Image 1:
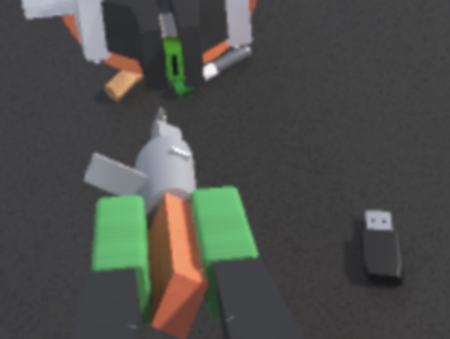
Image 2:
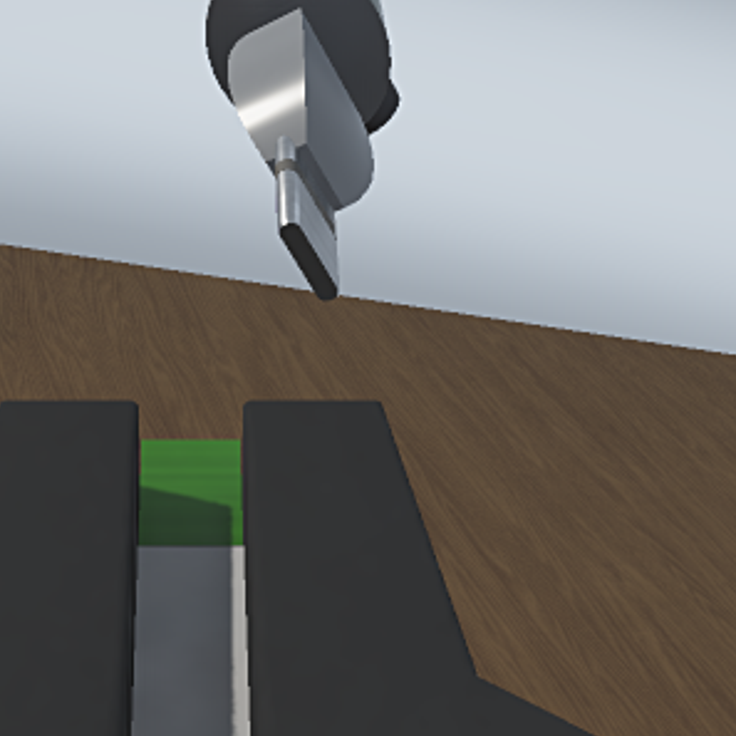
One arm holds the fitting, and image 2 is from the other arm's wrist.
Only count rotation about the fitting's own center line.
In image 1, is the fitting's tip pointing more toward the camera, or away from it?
Away
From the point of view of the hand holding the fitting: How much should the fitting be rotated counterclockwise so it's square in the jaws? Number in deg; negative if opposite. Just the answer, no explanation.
29
